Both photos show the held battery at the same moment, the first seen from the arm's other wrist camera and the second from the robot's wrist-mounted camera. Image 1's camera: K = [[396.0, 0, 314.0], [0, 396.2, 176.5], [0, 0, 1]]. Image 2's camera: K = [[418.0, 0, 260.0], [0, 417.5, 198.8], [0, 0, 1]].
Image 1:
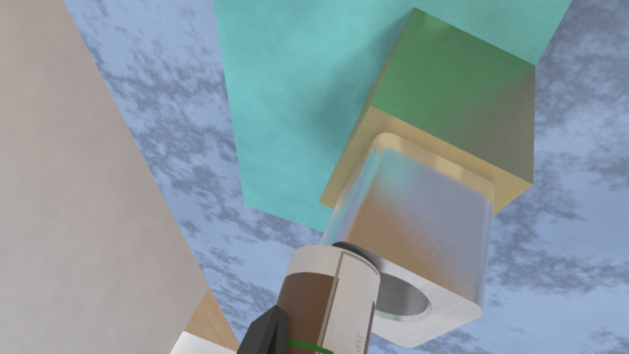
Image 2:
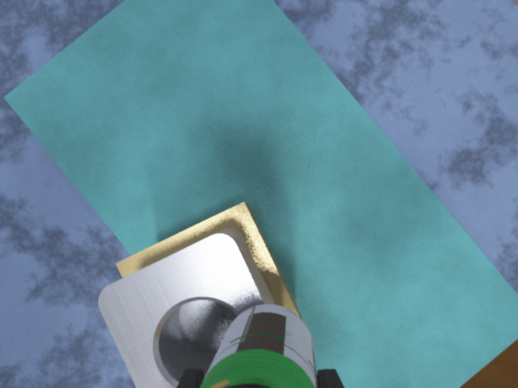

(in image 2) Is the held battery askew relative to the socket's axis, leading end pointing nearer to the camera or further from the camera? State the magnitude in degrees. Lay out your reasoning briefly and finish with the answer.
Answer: Leading end at (268, 347)
30 mm back along its center line: (262, 385)
If it were straight, that would be at (270, 380)
The difference has a component of 6.2 px further from the camera
At about 3.38 px/mm, that's 6.2 / 3.38 = 1.8 mm
Its tail end leans asin(1.8 / 30) = 3° that way, so its leading end points nearer to the camera
Answer: 3 degrees nearer

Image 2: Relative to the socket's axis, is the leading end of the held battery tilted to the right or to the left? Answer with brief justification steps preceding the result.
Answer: Leading end at (268, 347)
30 mm back along its center line: (262, 385)
If it were straight, that would be at (270, 380)
The difference has a component of 7.4 px to the left
At about 3.35 px/mm, that's 7.4 / 3.35 = 2.2 mm
Its tail end leans asin(2.2 / 30) = 4° that way, so its leading end points to the right
Answer: right

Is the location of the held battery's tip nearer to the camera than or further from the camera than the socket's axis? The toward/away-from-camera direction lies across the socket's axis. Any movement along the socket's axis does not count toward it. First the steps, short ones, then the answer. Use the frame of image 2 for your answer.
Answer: Image 2: leading end at (268, 347), socket at (202, 346)
Image 1: leading end at (334, 269), socket at (382, 297)
Let g be the gap along the axis, d the offset away from image 2's camera, and s the offset to the right in image 2
s ≈ 24.6 mm
In image 2 it looks -8.6 mm out along the axis: 0.33 g + 0.92 d - 0.21 s = -8.6
In image 1 it looks -4.0 mm out along the axis: 0.9 g - 0.26 d - 0.35 s = -4.0
Solving: g = 3.7 mm, d = -5.0 mm
Answer: nearer
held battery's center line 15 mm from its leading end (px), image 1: (324, 308)
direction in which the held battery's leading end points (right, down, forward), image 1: [0.26, -0.74, 0.62]
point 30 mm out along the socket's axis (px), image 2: (188, 377)
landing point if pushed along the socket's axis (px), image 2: (268, 344)
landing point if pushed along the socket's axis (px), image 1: (338, 260)

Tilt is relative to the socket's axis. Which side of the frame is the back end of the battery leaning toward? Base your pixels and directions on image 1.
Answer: Right
